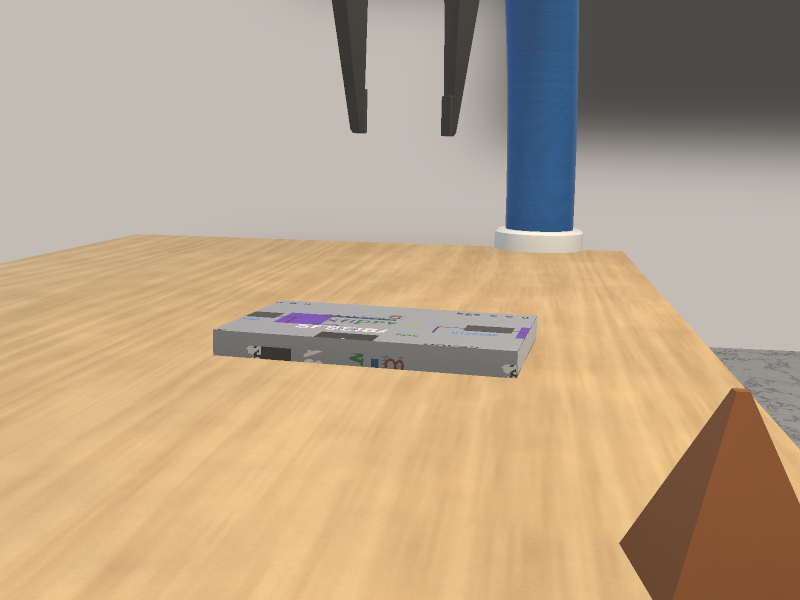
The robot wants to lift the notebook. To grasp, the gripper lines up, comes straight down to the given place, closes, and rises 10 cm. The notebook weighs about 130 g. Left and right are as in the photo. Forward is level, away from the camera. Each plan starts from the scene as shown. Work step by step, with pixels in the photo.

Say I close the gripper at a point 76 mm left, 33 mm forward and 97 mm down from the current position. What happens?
Open fingertips: [223, 310] and [309, 299]
Their height above the table: 9 mm
Way in: clear.
Between the pads: nothing. They close 3 mm to the side of it.
Answer: The fingers miss it, and close on air.

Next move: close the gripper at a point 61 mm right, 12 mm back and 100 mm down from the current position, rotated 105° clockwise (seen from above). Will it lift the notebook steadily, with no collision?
Open fingertips: [484, 318] and [553, 339]
Their height above the table: 7 mm
Way in: clear.
The fingers overlap it by 5 mm from their tips.
They meet a corner or a slope.
That's too steep for friction to hold.
Answer: No
